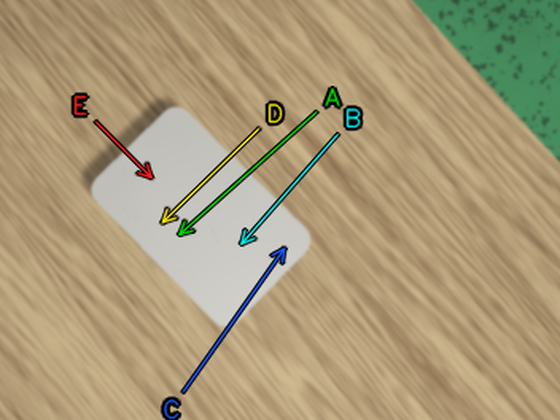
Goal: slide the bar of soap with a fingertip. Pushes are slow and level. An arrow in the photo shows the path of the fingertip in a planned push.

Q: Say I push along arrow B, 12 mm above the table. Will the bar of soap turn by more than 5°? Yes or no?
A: Yes
